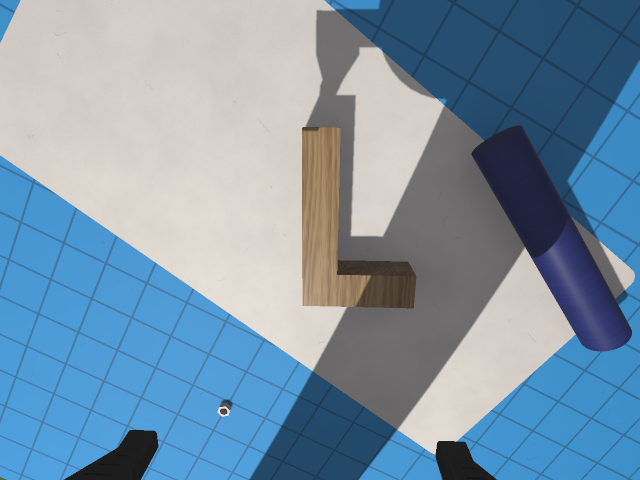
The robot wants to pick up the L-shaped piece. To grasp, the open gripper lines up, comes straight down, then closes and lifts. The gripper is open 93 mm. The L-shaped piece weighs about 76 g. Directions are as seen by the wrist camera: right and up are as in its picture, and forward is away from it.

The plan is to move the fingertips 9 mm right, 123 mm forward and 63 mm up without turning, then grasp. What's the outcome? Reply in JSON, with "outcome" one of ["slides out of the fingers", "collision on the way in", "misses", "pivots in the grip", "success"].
{"outcome": "misses"}

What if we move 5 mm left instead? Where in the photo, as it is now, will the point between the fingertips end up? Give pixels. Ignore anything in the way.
(279, 443)

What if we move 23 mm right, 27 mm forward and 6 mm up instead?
(357, 395)

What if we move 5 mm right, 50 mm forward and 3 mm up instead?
(313, 380)
